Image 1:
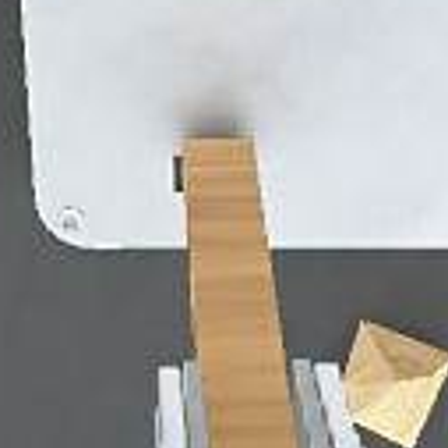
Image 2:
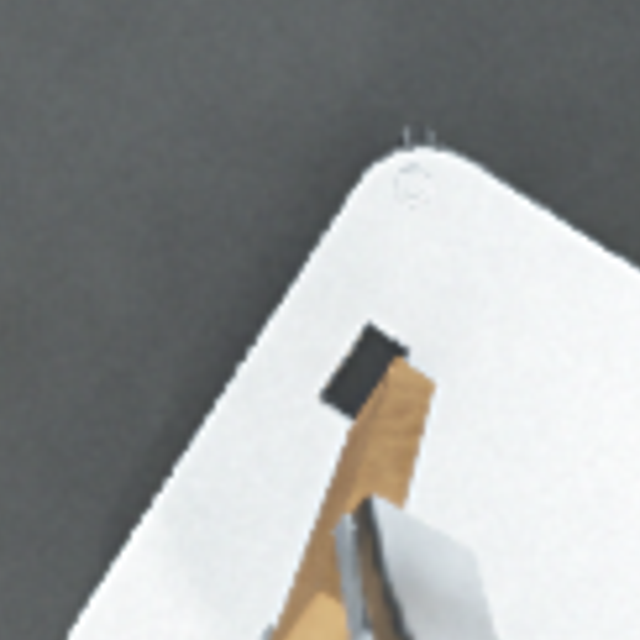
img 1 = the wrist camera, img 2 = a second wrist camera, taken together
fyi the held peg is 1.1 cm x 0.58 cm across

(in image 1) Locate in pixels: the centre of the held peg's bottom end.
(217, 155)
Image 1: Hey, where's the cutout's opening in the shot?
(211, 175)
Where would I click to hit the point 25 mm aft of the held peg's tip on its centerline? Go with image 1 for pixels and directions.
(227, 249)
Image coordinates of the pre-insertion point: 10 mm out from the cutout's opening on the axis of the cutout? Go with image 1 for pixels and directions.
(212, 208)
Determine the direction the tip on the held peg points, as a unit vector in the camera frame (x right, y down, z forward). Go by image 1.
[-0.01, -0.65, 0.76]
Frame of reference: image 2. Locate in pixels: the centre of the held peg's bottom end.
(392, 405)
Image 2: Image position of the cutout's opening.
(364, 376)
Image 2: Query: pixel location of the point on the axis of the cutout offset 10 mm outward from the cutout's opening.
(361, 398)
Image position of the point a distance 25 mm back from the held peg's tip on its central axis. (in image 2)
(372, 470)
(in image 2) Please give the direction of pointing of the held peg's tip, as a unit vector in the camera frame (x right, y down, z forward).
[0.18, -0.37, 0.91]
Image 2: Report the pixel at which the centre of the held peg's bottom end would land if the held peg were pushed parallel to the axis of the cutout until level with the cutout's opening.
(393, 401)
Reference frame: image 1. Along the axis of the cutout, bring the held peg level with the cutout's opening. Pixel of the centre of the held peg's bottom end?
(217, 148)
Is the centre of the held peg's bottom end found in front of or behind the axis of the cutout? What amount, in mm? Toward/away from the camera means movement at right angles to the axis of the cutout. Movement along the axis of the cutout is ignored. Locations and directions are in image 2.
behind, 2.8 mm
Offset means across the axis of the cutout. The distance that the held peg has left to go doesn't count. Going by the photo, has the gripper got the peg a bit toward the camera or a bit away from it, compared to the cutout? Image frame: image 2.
A bit away from the camera, 2.8 mm.
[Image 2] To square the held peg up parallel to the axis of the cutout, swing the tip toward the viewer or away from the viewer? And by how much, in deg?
away, 1°
